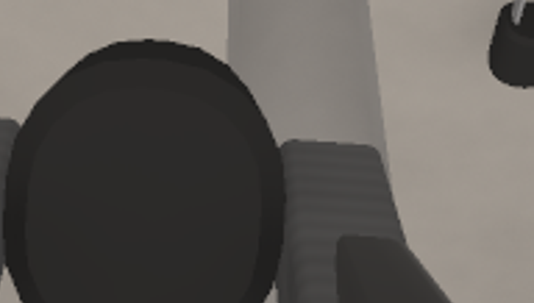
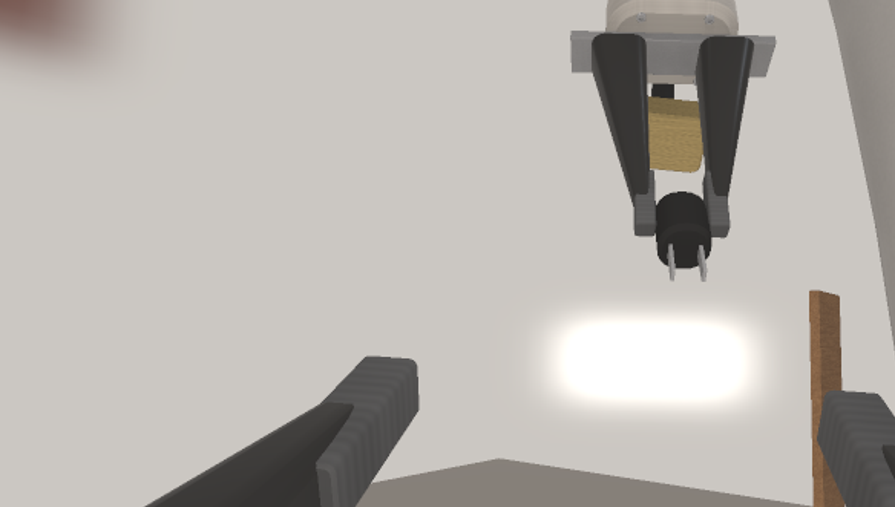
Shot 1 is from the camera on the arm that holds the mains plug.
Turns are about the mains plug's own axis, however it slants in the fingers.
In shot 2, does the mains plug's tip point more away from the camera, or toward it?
Toward

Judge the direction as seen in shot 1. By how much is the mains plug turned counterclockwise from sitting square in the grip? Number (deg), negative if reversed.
0
